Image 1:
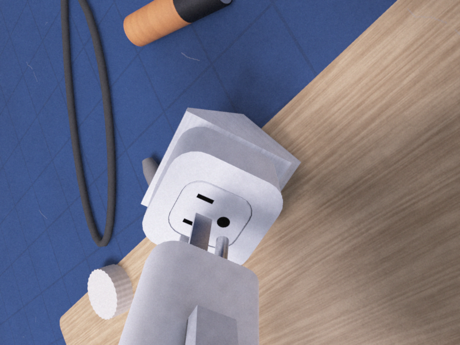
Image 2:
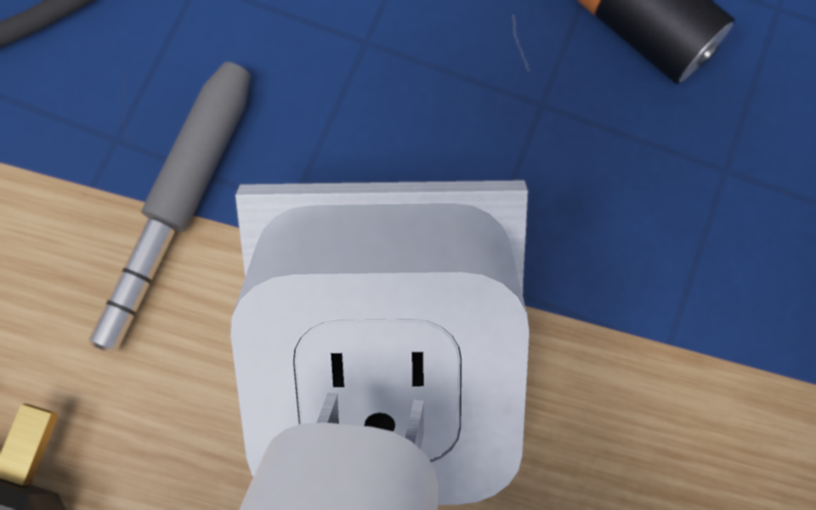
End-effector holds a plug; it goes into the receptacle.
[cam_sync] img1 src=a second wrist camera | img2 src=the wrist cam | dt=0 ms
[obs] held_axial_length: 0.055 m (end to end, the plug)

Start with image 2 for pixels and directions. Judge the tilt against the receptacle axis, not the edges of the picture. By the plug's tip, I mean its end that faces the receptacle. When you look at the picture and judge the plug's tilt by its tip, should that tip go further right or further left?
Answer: The tip should go further left.
